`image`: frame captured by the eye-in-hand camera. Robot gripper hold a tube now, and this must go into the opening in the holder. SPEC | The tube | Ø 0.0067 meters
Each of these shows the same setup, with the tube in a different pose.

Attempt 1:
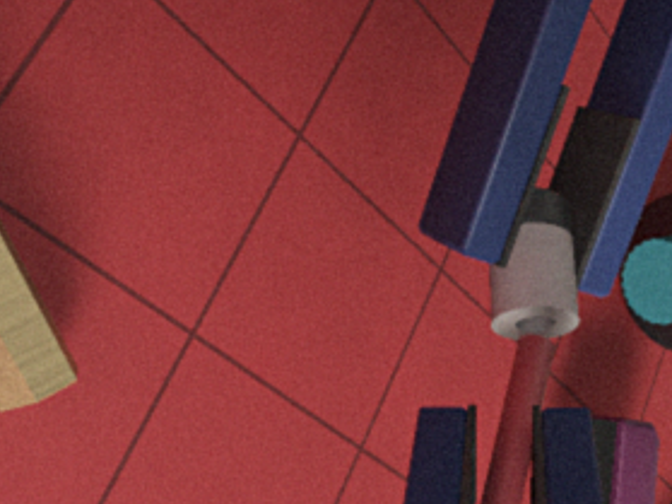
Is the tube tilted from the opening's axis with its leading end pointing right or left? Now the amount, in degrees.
15° right
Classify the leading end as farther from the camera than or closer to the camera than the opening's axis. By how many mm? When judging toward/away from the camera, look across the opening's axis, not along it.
0 mm
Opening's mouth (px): (535, 324)
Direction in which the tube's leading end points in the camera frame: [0.21, -0.91, 0.35]

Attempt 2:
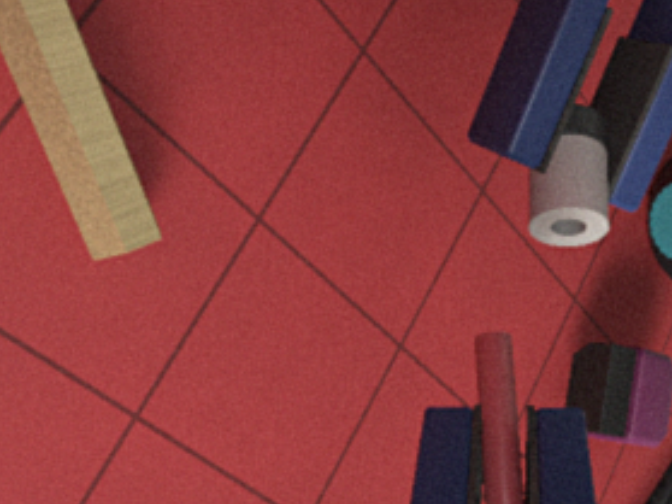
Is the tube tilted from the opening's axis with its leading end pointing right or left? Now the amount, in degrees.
5° left
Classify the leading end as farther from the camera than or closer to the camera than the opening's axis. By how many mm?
11 mm closer
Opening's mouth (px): (568, 227)
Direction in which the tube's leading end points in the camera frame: [-0.07, -0.95, 0.30]

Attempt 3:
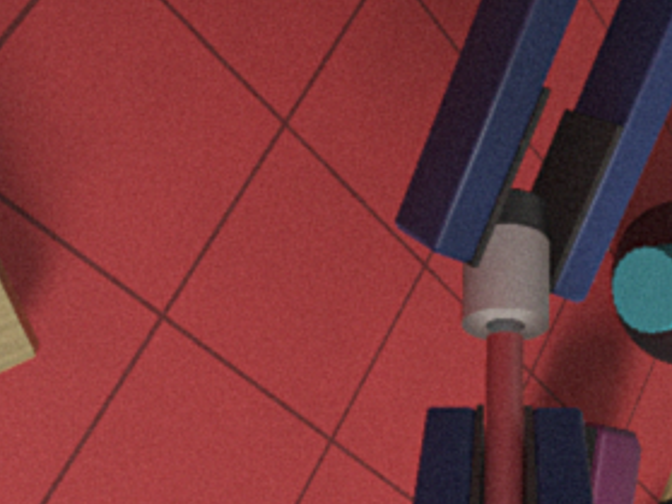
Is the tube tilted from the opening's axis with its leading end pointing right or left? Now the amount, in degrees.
0°
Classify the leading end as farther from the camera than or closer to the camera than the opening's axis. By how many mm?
0 mm
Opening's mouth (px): (505, 325)
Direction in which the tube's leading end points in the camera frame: [0.01, -0.95, 0.32]

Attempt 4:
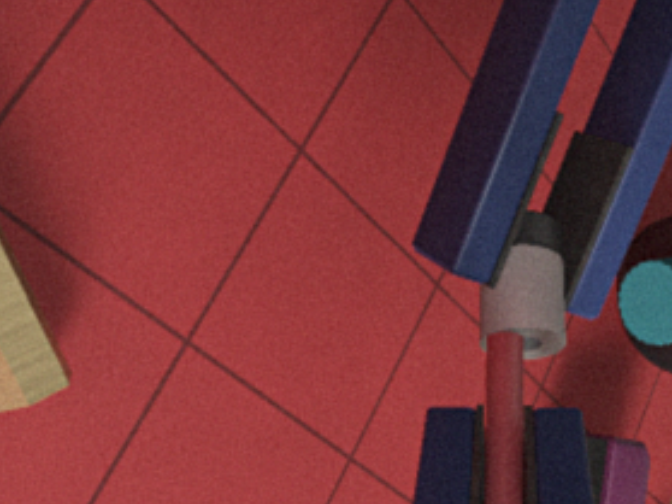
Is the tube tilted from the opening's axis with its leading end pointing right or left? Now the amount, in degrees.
1° right
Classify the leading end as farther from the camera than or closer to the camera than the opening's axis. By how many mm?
5 mm closer
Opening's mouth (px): (522, 344)
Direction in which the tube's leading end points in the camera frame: [0.01, -0.95, 0.32]

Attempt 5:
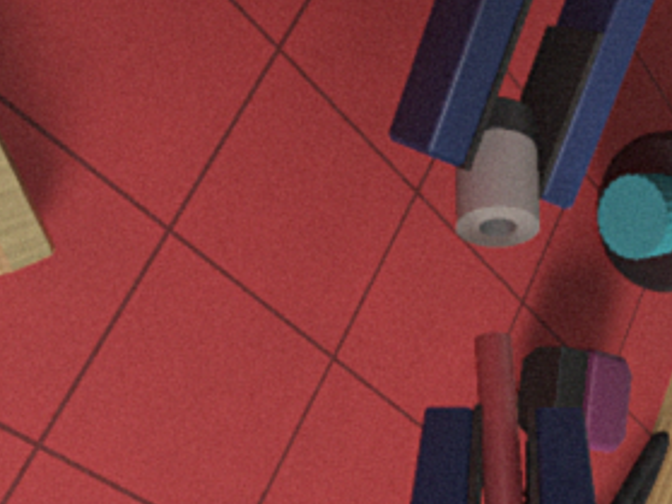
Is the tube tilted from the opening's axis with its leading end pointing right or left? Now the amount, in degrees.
2° left
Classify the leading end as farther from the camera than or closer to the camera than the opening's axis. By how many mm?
1 mm closer
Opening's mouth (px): (498, 227)
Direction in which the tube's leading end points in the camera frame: [-0.07, -0.94, 0.32]

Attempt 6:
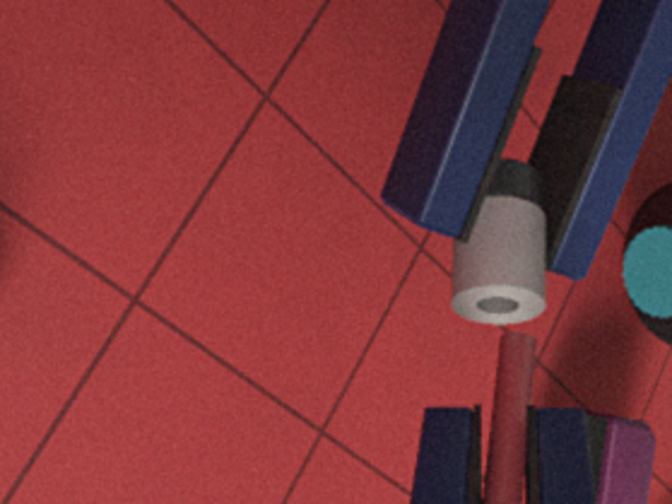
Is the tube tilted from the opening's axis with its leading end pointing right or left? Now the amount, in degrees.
5° right
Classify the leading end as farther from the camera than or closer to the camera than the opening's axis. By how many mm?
12 mm farther
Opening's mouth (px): (498, 305)
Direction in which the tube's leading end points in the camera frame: [0.10, -0.94, 0.33]

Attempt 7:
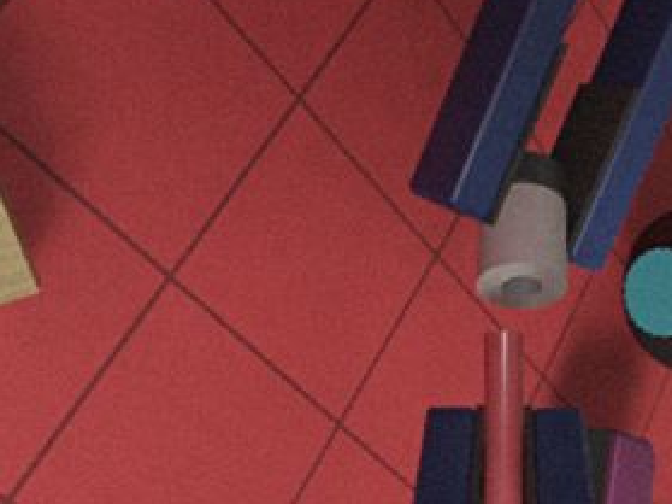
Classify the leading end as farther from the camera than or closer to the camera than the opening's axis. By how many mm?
1 mm farther
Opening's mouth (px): (521, 286)
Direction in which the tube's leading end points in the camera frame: [0.00, -1.00, -0.01]
